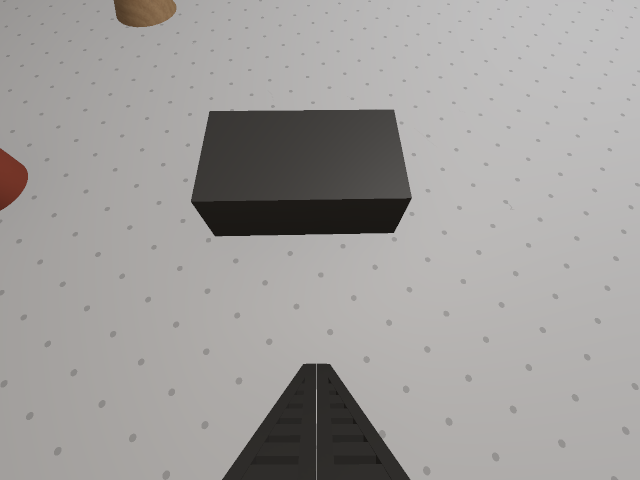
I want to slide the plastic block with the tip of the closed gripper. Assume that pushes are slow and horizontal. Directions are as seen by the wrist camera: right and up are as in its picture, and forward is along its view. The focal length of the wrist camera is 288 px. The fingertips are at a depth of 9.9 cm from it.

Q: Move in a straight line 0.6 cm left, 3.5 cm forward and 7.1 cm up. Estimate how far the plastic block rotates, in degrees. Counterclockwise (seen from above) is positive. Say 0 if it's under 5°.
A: 0
